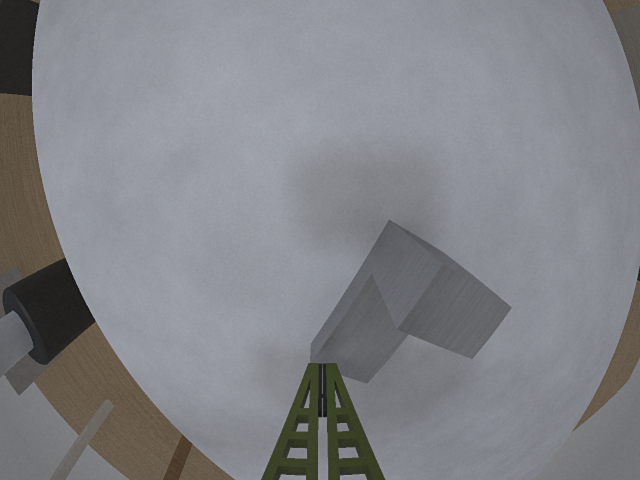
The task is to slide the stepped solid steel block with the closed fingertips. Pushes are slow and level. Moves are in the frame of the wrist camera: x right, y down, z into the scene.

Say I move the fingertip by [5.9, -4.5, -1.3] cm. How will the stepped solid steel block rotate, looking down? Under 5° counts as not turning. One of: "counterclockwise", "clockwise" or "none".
counterclockwise

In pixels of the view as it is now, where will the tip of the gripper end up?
[461, 272]

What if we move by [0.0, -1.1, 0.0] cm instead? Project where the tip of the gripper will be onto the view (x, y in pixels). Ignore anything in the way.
[322, 345]

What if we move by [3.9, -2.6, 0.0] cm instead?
[406, 311]

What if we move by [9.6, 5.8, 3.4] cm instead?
[454, 402]
